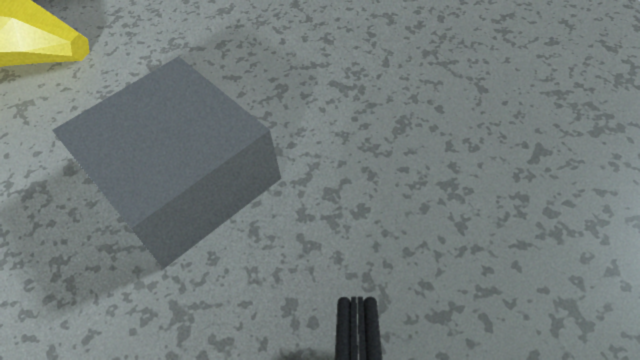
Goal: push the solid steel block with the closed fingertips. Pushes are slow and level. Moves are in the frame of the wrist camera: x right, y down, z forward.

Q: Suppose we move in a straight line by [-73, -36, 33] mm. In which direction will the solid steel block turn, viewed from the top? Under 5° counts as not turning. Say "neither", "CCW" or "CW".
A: CW
